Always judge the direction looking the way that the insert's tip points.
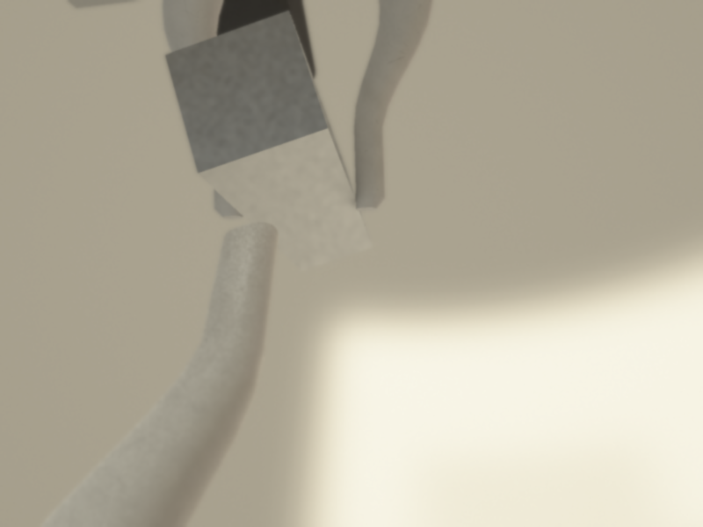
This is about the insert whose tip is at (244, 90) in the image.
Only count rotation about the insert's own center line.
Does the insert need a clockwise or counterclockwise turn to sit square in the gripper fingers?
counterclockwise
